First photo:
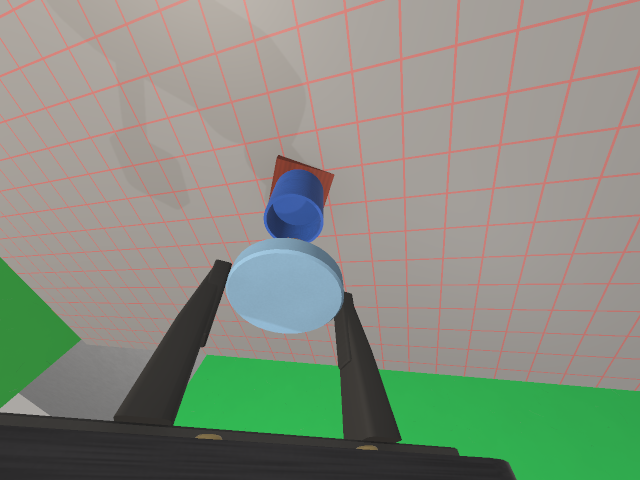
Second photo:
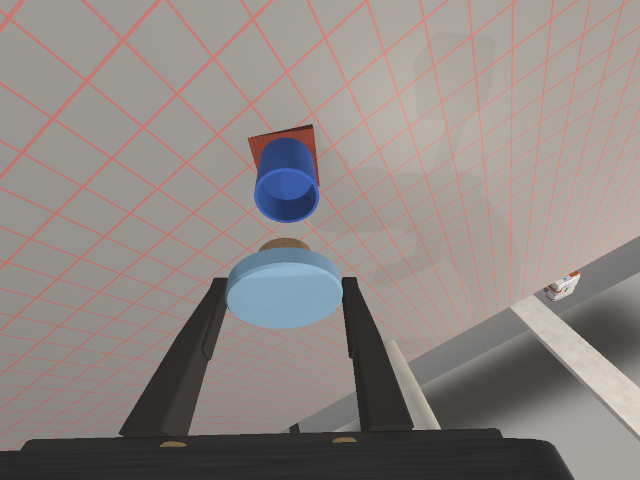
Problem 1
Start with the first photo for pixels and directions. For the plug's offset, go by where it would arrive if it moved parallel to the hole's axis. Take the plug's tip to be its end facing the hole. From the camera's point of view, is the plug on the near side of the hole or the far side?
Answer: The near side.
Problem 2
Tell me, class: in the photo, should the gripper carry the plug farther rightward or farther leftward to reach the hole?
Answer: It should carry it farther leftward.
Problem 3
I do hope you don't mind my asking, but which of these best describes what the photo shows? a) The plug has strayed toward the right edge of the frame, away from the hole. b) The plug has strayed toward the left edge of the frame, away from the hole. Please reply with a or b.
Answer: a
